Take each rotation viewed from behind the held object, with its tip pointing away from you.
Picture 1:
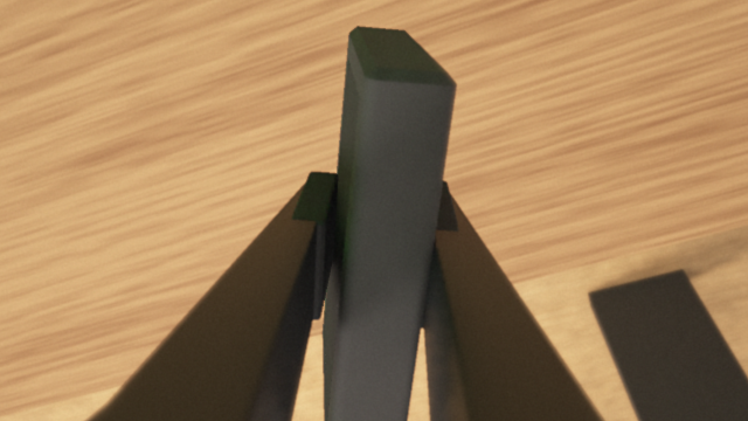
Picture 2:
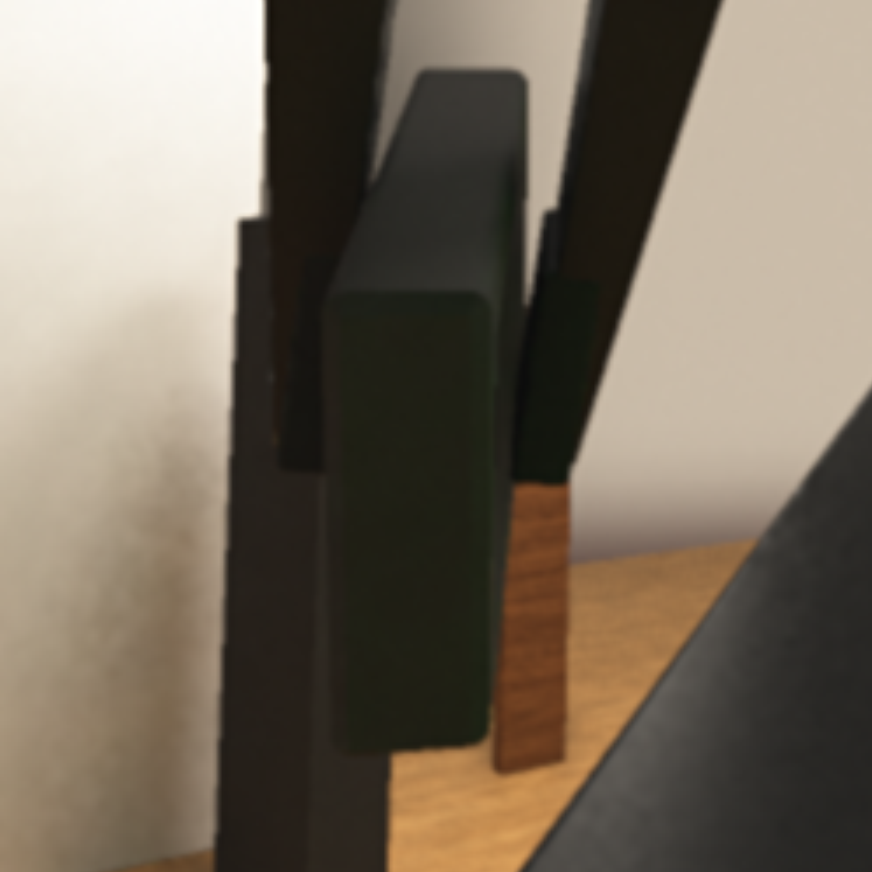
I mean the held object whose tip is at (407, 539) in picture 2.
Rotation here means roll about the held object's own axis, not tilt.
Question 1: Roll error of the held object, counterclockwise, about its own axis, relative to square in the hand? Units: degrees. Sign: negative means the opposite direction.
-8
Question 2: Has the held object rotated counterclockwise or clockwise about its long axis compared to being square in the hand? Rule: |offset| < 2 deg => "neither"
Clockwise
